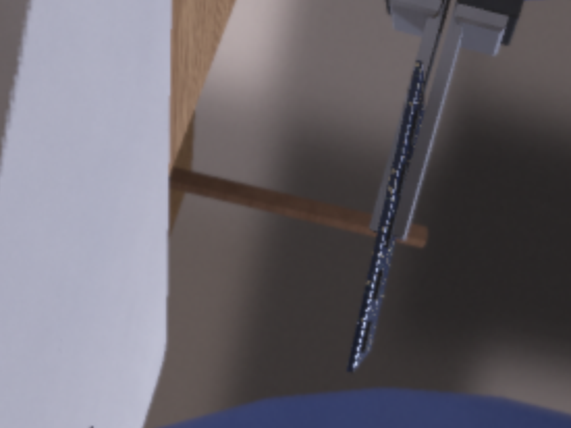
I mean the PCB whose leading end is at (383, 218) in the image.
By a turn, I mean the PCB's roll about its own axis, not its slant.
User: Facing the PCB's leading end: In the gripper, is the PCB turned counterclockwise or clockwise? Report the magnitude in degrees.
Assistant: 3° counterclockwise
